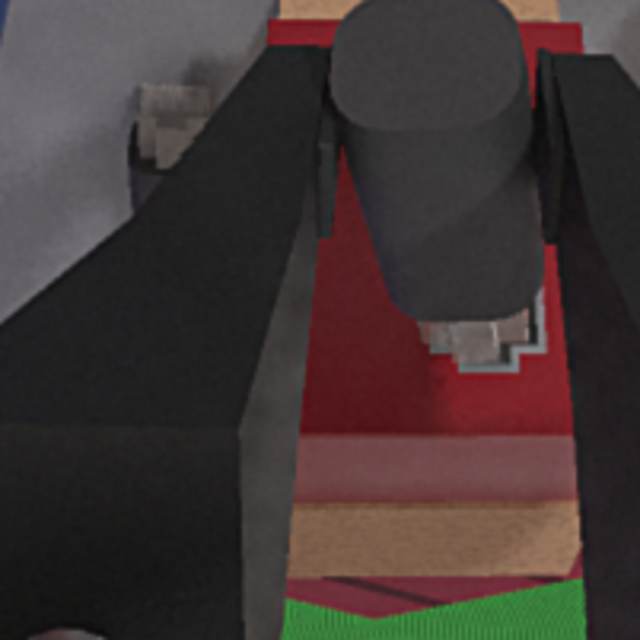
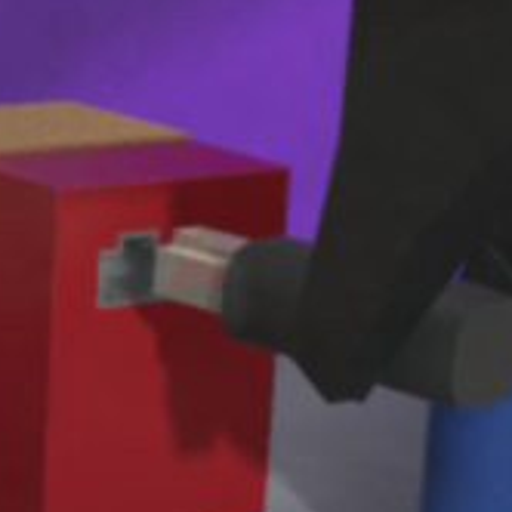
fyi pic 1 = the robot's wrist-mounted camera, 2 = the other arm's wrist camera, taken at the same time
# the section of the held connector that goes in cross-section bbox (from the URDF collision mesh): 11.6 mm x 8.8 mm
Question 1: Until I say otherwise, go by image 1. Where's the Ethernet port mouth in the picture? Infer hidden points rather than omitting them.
(487, 317)

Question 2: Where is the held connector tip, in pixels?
(475, 315)

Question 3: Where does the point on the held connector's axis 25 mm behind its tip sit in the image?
(456, 215)

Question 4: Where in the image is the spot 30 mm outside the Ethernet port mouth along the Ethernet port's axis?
(506, 202)

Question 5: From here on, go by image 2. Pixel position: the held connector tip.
(182, 265)

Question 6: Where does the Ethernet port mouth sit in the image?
(136, 275)

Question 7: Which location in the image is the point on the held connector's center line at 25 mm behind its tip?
(315, 303)

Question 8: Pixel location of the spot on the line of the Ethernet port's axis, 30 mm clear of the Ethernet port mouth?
(269, 324)

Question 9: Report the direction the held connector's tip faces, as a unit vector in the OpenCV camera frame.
[-0.66, -0.24, 0.71]

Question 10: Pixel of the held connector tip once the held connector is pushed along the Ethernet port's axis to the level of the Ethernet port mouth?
(147, 253)

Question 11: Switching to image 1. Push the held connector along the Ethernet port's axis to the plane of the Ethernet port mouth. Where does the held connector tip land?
(471, 342)

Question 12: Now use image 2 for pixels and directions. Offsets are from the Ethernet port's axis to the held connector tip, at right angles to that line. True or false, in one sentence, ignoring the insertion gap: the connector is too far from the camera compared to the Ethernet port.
True, it is too far from the camera.

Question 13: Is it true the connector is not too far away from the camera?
No

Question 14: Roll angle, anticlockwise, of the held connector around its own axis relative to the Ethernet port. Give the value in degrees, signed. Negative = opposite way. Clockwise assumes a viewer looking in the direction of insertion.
-1

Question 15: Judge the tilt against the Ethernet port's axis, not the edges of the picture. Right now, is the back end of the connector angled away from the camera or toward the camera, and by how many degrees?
Away from the camera, 7 degrees

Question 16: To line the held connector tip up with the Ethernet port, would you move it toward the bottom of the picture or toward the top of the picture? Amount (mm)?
down, 3.5 mm

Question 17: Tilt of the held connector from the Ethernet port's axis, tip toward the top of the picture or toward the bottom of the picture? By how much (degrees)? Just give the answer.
down, 3°
